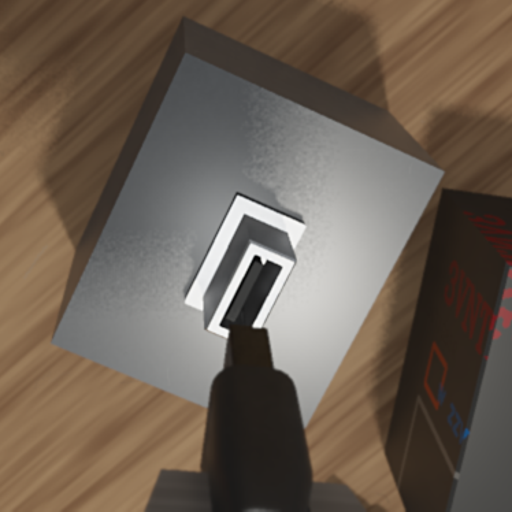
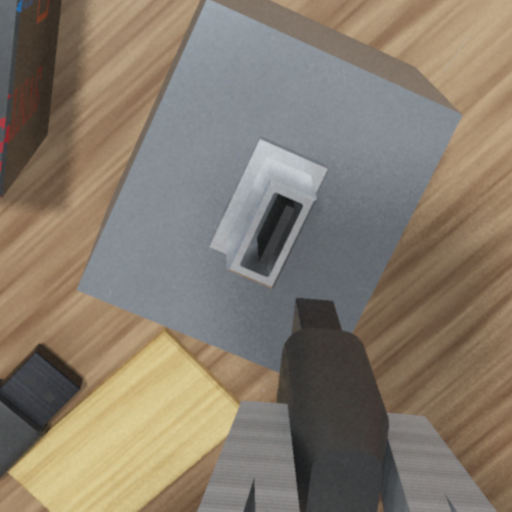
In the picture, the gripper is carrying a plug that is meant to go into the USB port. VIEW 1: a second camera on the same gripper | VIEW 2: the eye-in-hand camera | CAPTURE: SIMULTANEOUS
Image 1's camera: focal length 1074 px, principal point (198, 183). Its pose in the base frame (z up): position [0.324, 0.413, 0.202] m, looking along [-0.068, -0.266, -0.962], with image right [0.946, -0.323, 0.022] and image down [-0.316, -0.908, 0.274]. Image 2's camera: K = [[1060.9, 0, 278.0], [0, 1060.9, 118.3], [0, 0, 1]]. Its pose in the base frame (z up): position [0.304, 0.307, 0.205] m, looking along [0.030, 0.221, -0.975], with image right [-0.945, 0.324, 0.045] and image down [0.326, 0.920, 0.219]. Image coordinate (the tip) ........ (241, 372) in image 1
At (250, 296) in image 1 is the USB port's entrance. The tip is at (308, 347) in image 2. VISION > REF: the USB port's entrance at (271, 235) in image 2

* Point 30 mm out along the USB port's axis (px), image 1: (268, 393)
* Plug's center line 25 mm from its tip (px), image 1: (254, 501)
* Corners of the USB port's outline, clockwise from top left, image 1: (254, 253), (284, 266), (246, 338), (217, 326)
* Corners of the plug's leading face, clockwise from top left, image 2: (295, 296), (334, 300), (321, 396), (283, 393)
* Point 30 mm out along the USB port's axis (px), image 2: (281, 319)
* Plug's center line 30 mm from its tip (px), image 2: (337, 482)
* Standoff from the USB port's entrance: 31 mm
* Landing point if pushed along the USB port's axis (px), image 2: (293, 255)
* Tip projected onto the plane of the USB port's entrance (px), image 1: (228, 275)
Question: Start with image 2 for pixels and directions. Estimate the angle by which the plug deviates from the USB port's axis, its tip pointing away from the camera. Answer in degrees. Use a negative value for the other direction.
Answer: +2
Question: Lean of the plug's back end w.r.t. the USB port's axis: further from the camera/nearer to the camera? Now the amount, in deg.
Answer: Nearer, 2°
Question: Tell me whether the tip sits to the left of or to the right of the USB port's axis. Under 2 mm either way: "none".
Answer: Right
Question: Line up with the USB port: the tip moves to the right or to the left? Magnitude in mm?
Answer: Left, 3 mm
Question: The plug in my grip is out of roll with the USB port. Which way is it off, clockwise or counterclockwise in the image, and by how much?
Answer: Counterclockwise, by 18°.
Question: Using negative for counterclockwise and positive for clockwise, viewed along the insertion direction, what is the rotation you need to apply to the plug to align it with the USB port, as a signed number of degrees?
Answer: +18°
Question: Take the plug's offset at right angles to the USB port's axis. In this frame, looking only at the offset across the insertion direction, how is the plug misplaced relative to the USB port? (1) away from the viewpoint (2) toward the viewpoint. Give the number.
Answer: 1
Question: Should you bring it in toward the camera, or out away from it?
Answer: In toward the camera
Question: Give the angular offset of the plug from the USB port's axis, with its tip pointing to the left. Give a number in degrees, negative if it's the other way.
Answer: +1
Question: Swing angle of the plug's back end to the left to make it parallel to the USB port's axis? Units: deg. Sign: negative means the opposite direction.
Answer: +1
